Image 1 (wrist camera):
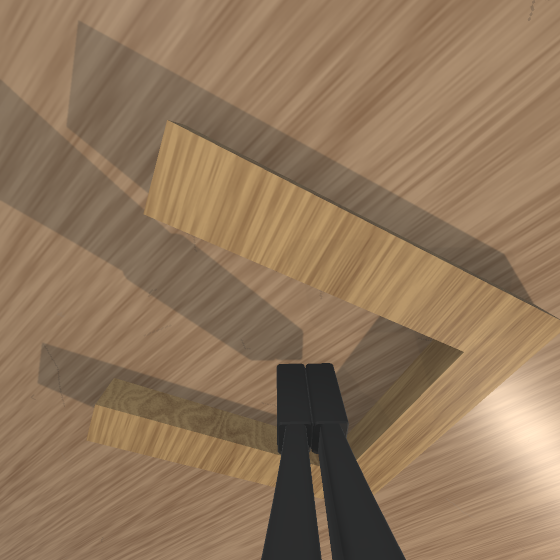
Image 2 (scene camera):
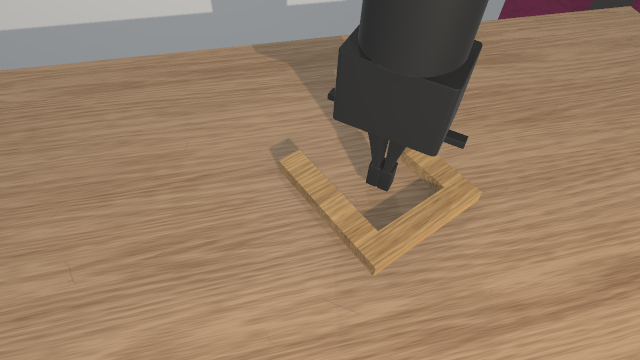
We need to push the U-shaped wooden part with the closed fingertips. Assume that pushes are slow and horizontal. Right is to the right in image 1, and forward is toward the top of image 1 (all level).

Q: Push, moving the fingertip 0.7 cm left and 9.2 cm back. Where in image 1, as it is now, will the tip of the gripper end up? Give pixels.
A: (285, 503)

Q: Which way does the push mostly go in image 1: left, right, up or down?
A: down

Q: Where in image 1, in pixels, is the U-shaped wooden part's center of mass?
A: (326, 385)

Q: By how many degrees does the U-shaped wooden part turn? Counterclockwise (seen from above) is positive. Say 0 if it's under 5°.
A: 13
